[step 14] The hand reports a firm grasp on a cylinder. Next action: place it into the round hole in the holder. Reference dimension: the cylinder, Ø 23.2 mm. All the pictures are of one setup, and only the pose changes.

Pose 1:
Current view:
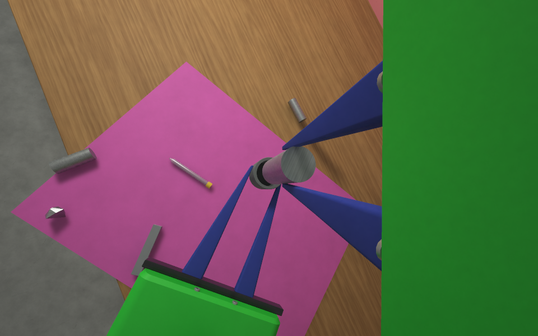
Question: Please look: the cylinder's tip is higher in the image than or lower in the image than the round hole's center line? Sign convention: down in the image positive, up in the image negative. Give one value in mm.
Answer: 0
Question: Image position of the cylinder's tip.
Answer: (274, 171)
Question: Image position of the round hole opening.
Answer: (269, 173)
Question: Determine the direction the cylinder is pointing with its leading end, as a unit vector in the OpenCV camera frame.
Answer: [-0.24, 0.09, 0.97]

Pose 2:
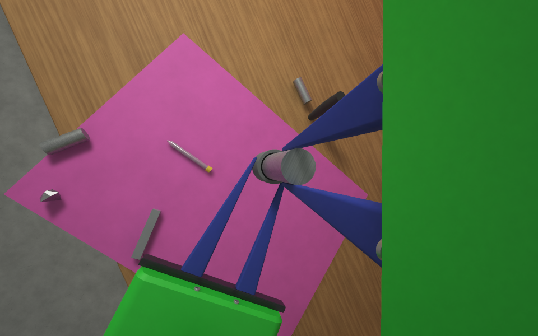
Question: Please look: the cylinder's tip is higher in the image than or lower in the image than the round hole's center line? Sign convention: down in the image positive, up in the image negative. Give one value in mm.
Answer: 0
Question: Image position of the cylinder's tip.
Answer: (274, 166)
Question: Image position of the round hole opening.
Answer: (274, 166)
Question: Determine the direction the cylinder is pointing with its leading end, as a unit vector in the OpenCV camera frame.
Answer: [-0.24, -0.01, 0.97]

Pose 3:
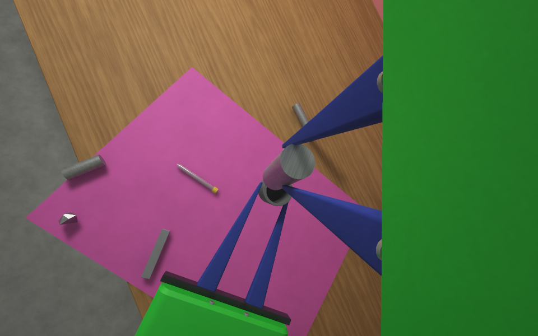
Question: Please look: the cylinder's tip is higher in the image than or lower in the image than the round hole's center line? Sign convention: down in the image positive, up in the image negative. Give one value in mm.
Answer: -13
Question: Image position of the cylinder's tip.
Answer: (275, 177)
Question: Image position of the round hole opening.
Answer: (278, 190)
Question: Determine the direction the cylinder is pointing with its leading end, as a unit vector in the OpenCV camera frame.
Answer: [-0.22, 0.20, 0.95]

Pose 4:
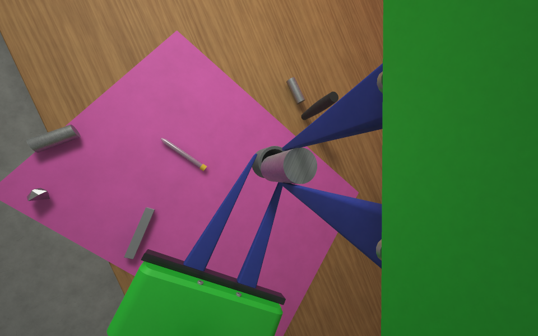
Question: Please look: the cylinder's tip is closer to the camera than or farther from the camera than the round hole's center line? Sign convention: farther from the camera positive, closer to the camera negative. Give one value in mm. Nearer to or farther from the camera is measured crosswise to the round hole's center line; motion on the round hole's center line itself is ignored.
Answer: -4
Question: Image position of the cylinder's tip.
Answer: (273, 168)
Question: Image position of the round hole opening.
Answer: (275, 162)
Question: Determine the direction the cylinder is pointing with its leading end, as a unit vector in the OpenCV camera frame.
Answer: [-0.28, 0.02, 0.96]
